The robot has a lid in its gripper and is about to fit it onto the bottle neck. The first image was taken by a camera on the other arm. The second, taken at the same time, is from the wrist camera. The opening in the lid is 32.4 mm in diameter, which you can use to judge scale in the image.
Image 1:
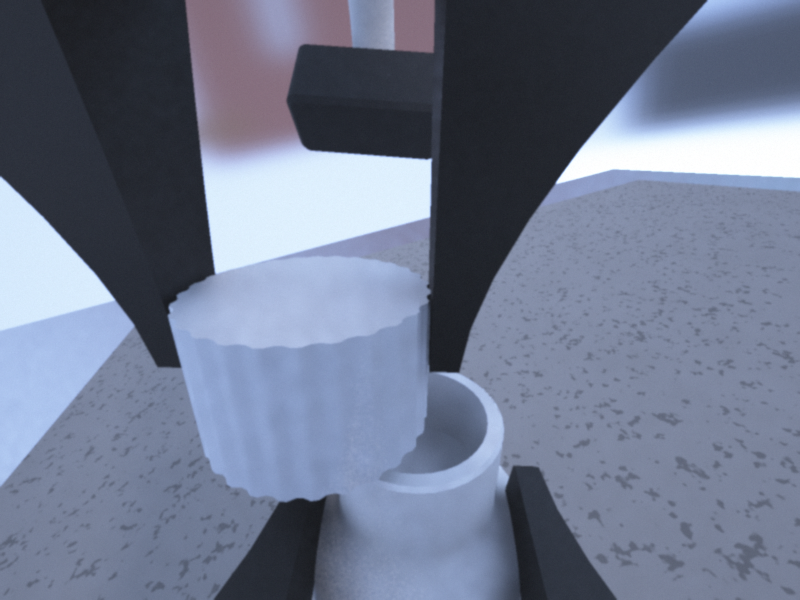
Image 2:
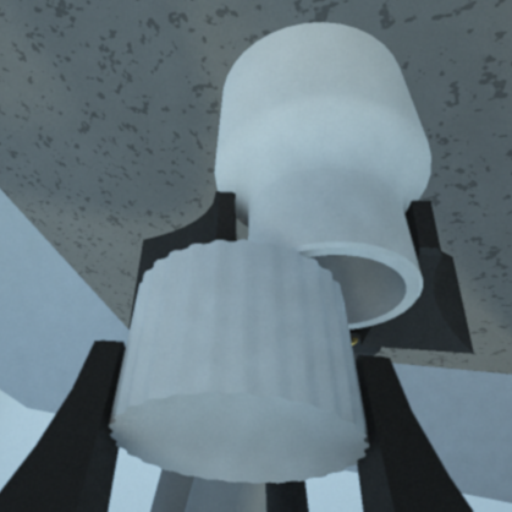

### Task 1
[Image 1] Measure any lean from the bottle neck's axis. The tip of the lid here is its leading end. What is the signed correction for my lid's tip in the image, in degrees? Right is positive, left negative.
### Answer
2°
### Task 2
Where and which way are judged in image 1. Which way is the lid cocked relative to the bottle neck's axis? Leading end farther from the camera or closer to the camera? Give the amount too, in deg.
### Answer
Closer, 4 degrees
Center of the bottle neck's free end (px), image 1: (416, 413)
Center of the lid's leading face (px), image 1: (321, 409)
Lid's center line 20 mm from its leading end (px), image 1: (310, 306)
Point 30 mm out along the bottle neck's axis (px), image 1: (416, 259)
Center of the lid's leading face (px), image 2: (239, 303)
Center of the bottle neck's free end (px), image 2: (332, 293)
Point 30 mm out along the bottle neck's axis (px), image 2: (355, 495)
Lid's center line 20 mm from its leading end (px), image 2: (236, 422)
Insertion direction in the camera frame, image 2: [0.08, -0.70, 0.71]
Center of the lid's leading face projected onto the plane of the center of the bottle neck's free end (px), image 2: (239, 292)
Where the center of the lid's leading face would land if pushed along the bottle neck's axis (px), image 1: (322, 419)
